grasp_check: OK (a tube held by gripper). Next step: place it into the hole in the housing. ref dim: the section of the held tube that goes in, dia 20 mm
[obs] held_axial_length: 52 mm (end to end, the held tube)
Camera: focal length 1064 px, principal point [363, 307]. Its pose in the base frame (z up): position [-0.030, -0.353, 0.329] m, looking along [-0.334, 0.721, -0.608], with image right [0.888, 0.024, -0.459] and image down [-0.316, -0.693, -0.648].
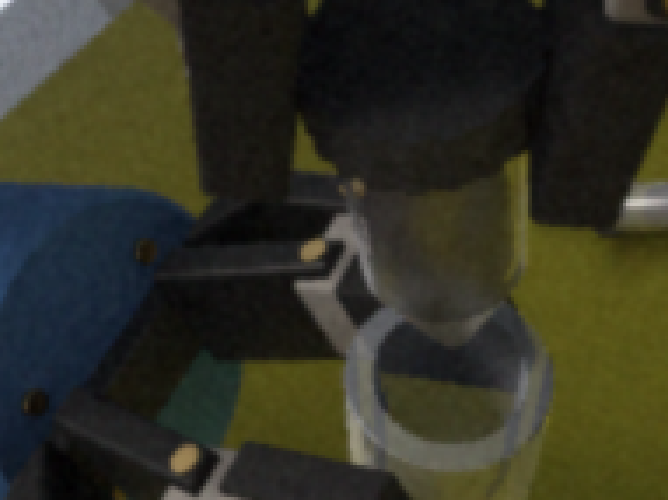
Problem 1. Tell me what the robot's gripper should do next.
Swing the tube's tail end 6.2 deg right, pivoting on its tip. Shift the tube 6 mm closer to the camera. Then slide it straight in.
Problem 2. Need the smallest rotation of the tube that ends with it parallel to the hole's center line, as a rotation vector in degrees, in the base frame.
[1, 6, 1]
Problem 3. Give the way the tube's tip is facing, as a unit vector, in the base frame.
[-0.33, 0.22, -0.92]
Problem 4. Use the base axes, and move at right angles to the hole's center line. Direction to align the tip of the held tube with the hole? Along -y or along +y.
-y
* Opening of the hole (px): [449, 373]
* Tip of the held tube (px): [453, 331]
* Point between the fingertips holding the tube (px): [412, 133]
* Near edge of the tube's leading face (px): [451, 347]
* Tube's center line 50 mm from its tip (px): [419, 58]
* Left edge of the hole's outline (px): [372, 366]
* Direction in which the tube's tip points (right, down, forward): [0.13, 0.54, 0.83]
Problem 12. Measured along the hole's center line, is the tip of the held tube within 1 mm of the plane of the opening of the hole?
Yes
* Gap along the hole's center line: 0 mm
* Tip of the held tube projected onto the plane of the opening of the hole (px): [453, 333]
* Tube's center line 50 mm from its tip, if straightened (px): [476, 58]
